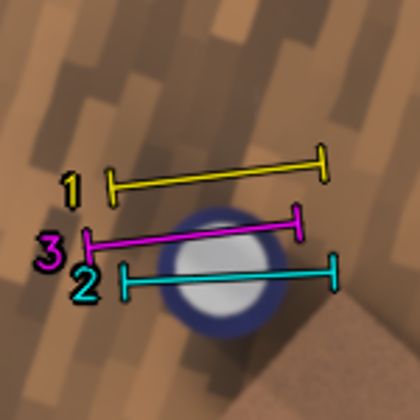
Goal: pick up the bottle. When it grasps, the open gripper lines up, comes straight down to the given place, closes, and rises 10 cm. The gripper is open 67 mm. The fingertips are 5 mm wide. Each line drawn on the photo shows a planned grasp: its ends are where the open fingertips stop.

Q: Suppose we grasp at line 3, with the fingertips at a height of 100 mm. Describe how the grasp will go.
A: A finger catches its edge, and pushes it aside.
